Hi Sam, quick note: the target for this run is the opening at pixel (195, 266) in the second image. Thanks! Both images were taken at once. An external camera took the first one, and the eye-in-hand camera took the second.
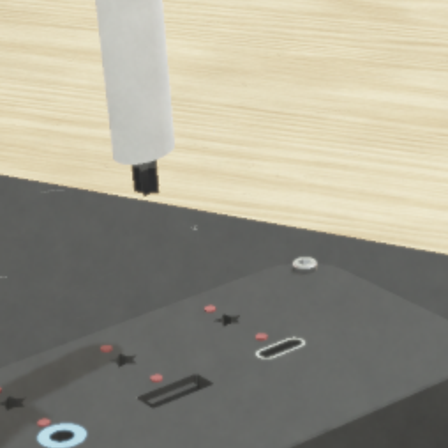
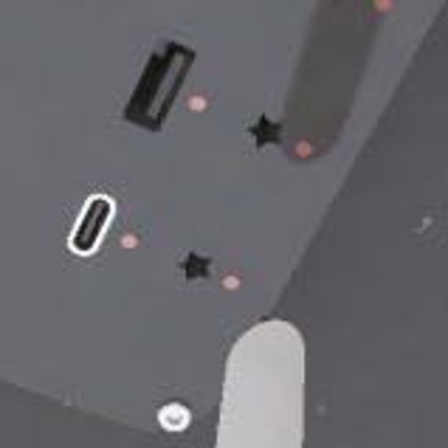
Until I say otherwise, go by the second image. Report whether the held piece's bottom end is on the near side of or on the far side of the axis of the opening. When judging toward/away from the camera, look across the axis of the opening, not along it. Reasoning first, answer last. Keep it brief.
The second image: tip at x=267, y=330, opening at x=195, y=266
The first image: tip at x=148, y=190, opening at x=228, y=320
Let g be the gap along the axis, d the offset away from the second image's camera, and s the offset to the right in the second image
s ≈ 9.6 mm
In the second image it looks 6.5 mm out along the axis: 0.52 g + 0.85 d - 0.04 s = 6.5
In the first image it looks 22.7 mm out along the axis: 0.9 g + 0.37 d + 0.24 s = 22.7
Solving: g = 25.8 mm, d = -7.7 mm
Answer: near side
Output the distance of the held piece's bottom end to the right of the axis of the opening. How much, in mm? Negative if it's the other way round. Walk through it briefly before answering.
Tip at x=267, y=330, opening at x=195, y=266
Gap along the axis ≈ 25.8 mm
Pushed straight in, it lands at x=269, y=222
Its miss has a component of 71.1 px right
Scale that way ≈ 7.39 px/mm
Offset = 71.1 / 7.39 = 9.6 mm
Answer: 9.6
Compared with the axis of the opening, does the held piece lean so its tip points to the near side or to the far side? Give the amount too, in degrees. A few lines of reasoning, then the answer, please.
Tip at x=267, y=330
20 mm back along its center line: x=260, y=427
If it were straight, that would be at x=265, y=438
The difference has a component of 9.8 px to the near side
At about 7.79 px/mm, that's 9.8 / 7.79 = 1.3 mm
Its rear end leans asin(1.3 / 20) = 4° that way, so its tip points to the far side
Answer: far side, 4 degrees
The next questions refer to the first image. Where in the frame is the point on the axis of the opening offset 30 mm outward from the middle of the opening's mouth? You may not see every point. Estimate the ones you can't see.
x=217, y=161
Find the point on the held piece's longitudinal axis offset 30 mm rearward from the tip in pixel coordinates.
x=131, y=22
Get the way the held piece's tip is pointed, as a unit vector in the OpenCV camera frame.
[0.04, 0.79, 0.61]
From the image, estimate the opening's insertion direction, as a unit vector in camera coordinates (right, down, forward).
[0.03, 0.84, 0.55]
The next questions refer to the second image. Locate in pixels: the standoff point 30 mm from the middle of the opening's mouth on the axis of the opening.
x=180, y=400
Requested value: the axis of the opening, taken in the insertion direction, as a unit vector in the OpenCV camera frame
[-0.03, -0.42, 0.91]
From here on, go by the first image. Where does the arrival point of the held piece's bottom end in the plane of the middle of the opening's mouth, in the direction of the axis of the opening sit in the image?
x=160, y=326
